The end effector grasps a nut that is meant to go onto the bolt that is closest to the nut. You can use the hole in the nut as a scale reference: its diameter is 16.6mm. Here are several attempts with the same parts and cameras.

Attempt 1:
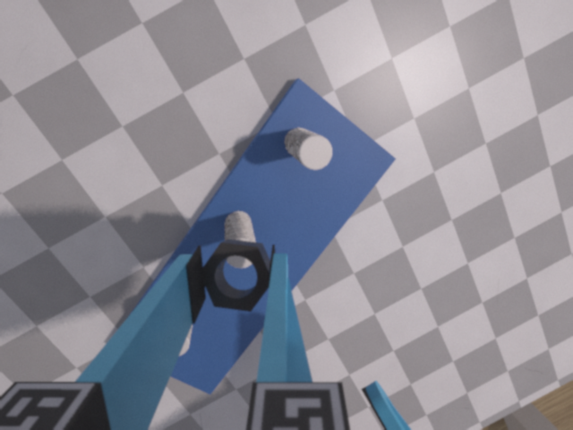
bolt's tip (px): (241, 253)
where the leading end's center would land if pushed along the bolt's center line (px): (241, 253)

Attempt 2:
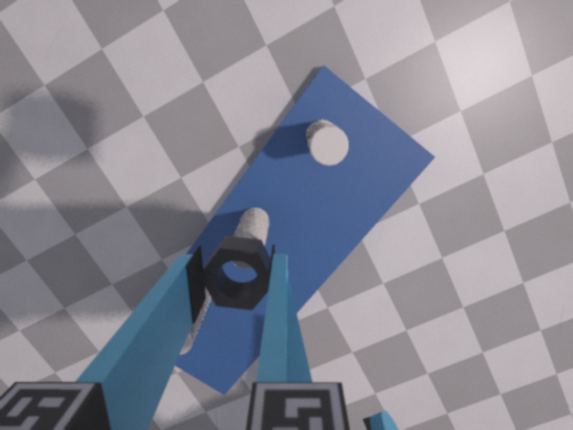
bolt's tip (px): (245, 253)
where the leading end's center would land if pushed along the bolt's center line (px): (243, 258)

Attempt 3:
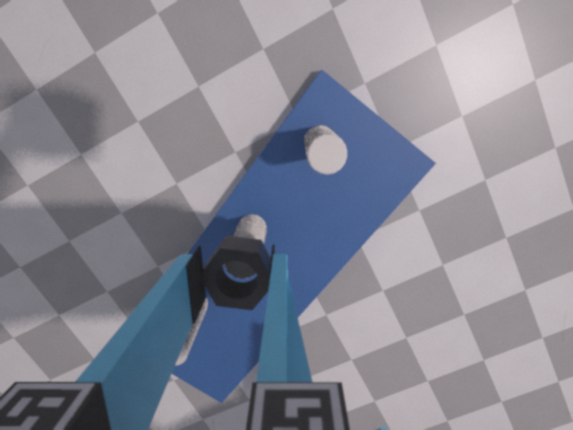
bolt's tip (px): (241, 263)
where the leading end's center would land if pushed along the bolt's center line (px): (241, 263)

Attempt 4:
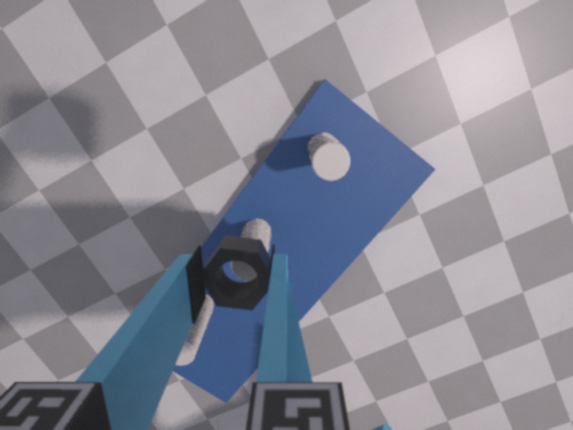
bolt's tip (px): (248, 266)
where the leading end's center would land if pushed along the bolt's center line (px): (243, 258)
